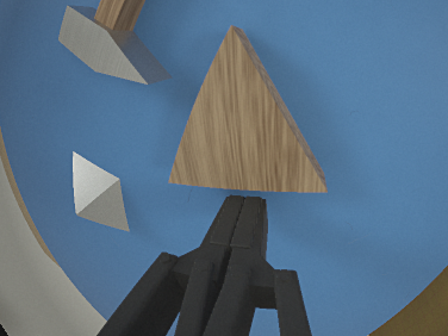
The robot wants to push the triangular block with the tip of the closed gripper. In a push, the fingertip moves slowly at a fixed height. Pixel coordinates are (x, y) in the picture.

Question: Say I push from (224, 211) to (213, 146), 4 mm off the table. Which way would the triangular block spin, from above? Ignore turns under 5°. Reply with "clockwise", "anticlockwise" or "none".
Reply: clockwise

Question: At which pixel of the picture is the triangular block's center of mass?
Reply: (240, 135)

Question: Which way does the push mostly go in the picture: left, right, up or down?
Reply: up
